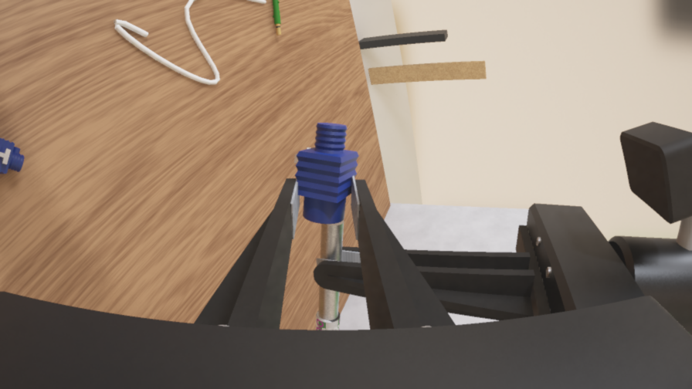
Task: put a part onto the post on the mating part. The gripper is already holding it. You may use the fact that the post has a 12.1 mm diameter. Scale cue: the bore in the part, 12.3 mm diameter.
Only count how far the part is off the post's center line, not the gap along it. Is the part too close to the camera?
Yes.

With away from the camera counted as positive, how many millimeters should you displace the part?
18.2 mm

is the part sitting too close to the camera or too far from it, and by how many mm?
too close to the camera, 18.2 mm

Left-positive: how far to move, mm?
-4.8 mm

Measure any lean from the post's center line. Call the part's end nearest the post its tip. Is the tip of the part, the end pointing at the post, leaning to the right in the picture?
No

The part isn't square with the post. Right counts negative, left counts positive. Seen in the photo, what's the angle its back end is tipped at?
-2°

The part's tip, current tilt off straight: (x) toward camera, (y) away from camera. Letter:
x

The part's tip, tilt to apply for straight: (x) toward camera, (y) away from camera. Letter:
y
